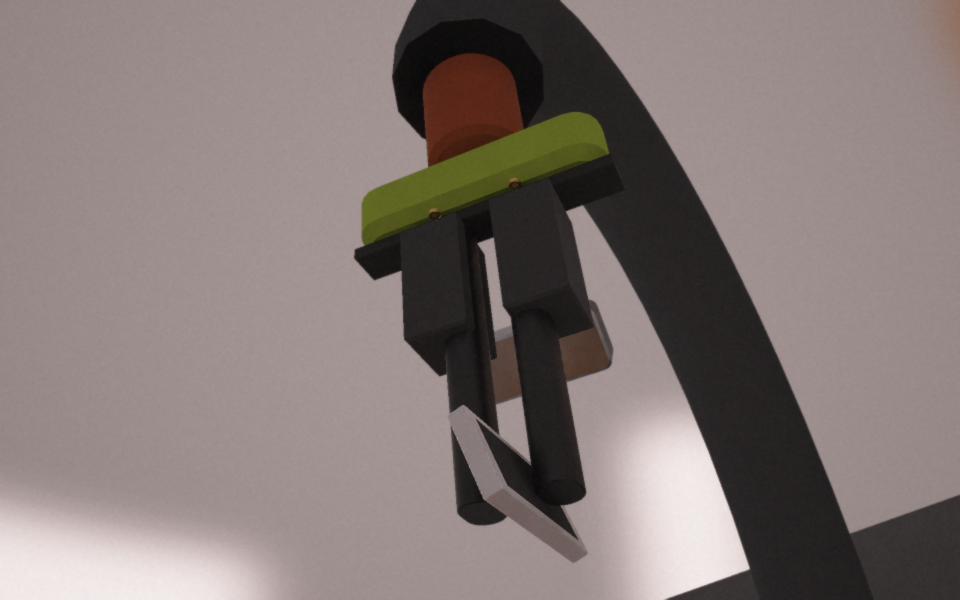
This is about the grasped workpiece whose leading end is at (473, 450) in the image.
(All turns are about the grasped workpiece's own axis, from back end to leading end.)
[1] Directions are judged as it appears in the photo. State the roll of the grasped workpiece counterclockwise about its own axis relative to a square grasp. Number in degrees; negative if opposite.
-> 18
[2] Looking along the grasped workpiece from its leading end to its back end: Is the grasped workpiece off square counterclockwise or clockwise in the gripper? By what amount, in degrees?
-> Counterclockwise, 18 degrees
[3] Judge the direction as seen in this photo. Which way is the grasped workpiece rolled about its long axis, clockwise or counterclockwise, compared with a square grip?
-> Counterclockwise
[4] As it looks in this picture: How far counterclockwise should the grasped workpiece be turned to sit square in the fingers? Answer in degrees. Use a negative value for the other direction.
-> -18
